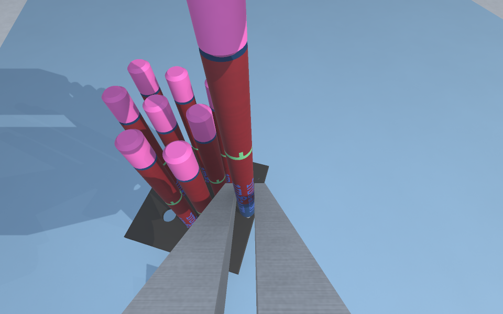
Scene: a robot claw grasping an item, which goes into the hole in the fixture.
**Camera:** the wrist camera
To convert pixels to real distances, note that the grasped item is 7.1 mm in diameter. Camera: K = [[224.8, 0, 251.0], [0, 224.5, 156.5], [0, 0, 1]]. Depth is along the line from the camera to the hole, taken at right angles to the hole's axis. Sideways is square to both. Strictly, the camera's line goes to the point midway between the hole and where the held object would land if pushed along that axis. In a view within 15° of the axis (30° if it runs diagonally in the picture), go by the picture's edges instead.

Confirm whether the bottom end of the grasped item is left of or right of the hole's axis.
right
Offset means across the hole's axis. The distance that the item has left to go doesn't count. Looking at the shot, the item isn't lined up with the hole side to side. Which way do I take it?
Left
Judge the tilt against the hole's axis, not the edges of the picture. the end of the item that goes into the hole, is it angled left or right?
right
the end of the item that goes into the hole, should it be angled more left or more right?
left
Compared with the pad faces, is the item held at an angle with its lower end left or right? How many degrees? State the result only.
right, 1°
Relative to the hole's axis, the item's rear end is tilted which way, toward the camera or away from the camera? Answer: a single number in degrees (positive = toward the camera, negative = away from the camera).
+1
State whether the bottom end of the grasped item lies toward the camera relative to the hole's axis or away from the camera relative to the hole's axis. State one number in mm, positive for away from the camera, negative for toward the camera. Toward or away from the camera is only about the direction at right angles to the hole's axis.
-24
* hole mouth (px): (169, 214)
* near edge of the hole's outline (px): (171, 220)
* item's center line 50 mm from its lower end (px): (242, 178)
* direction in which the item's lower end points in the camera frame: [0.03, 0.49, 0.87]
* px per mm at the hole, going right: 2.0
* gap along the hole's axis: 2 mm
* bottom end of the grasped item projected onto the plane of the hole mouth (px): (248, 218)
